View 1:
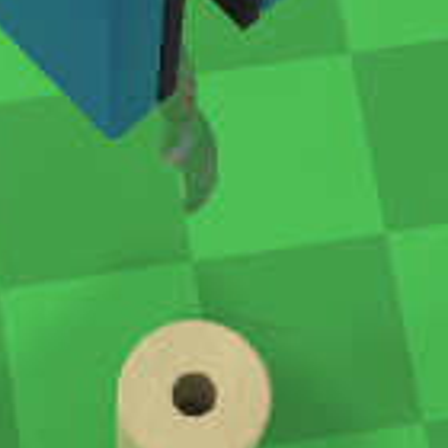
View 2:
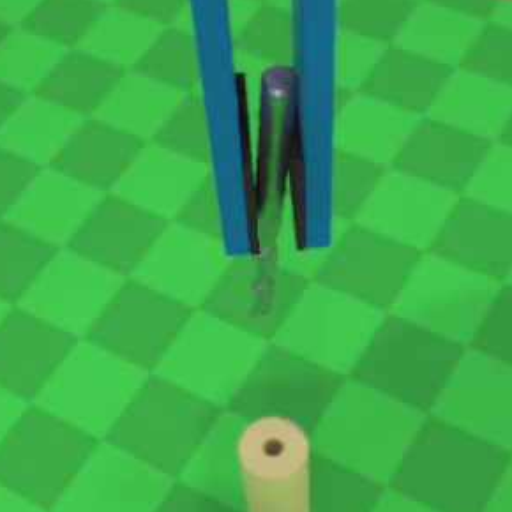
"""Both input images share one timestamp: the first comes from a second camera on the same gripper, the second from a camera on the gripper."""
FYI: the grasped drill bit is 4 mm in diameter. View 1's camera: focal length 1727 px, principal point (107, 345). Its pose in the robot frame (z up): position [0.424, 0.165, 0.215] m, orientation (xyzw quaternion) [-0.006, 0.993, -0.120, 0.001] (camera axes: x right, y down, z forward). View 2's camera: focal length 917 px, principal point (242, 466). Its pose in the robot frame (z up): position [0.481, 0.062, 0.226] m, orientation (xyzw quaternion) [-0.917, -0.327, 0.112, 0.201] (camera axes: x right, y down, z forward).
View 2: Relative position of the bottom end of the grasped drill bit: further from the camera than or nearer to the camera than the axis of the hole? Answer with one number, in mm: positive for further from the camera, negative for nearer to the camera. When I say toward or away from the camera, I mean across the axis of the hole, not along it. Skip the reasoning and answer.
-3.4
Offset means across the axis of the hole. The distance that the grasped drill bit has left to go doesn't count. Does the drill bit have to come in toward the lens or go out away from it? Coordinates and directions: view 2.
out
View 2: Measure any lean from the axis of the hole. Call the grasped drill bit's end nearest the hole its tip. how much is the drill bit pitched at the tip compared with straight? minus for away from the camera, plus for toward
-10°
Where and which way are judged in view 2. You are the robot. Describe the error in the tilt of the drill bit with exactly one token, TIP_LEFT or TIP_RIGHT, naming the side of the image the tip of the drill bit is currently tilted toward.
TIP_LEFT
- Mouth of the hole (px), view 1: (194, 394)
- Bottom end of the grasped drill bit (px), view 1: (200, 190)
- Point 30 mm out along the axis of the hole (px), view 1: (212, 317)
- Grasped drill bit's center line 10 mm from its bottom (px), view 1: (179, 128)
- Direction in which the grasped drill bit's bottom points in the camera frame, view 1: [0.18, 0.31, 0.93]
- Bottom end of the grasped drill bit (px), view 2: (259, 311)
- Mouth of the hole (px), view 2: (272, 446)
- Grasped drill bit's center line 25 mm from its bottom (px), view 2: (266, 232)
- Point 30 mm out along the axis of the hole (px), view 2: (266, 374)
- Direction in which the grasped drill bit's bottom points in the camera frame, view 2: [-0.02, 0.28, 0.96]
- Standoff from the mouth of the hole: 55.0 mm
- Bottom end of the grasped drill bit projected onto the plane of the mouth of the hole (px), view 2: (273, 460)
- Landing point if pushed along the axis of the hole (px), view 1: (171, 369)
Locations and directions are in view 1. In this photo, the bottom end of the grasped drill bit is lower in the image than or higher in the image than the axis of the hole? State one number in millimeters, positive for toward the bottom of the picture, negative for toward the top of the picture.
-2.5
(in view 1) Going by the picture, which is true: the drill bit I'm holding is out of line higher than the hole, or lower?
higher
